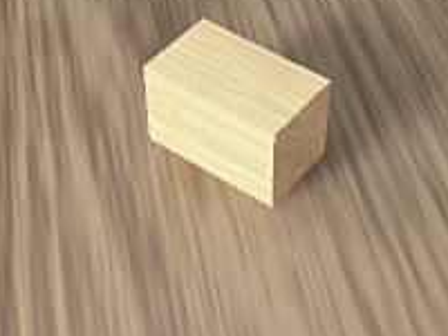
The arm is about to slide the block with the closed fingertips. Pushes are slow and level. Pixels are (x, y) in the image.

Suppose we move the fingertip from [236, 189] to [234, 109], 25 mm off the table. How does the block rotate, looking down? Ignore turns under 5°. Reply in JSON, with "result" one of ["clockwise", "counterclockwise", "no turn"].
{"result": "counterclockwise"}
